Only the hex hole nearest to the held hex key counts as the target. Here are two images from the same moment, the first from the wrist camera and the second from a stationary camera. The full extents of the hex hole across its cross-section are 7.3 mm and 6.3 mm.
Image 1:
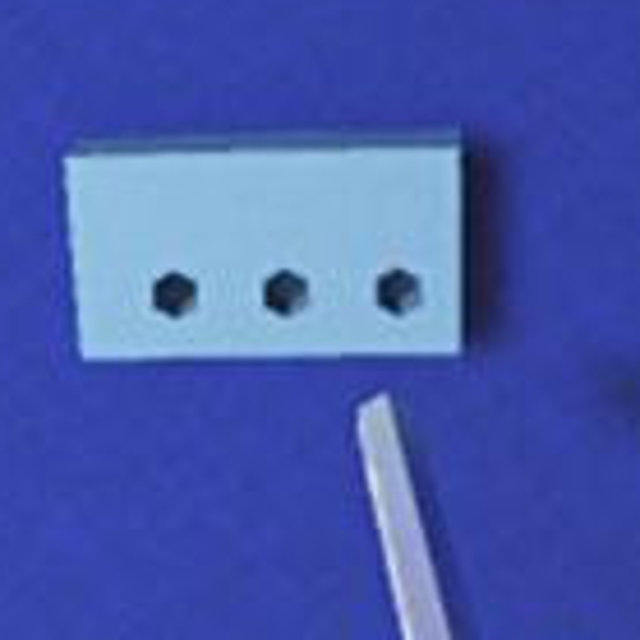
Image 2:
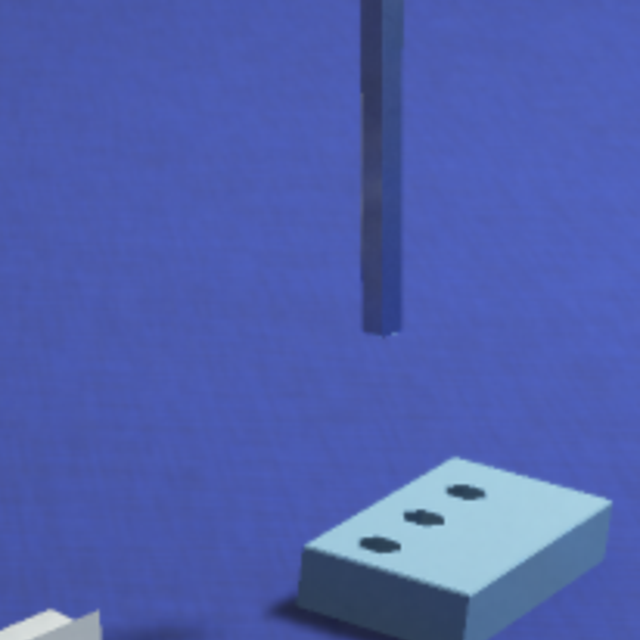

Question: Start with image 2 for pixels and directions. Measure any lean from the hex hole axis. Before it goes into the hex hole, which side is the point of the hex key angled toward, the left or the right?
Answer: It's angled toward the right.

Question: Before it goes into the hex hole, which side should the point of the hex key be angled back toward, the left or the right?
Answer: It should be angled back toward the left.

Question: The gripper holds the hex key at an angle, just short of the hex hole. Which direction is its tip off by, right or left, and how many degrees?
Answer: Right, 5.8 degrees

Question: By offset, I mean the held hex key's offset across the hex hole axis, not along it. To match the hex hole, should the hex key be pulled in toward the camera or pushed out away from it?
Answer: Pulled in

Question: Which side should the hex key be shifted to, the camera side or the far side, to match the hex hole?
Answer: The camera side, 1.6 mm.

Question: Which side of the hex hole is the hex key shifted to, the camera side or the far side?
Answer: The far side, 1.6 mm.

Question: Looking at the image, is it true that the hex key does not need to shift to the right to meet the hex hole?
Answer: No

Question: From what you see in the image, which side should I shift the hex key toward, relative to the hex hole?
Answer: The right

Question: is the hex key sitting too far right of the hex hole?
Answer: no

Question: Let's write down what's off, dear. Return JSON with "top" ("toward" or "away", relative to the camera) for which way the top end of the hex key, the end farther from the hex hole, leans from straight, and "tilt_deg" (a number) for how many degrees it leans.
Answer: {"top": "toward", "tilt_deg": 7.2}

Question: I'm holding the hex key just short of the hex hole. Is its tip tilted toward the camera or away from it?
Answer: Away from the camera.

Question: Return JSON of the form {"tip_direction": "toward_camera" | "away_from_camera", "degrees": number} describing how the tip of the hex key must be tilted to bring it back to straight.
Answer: {"tip_direction": "toward_camera", "degrees": 7.2}
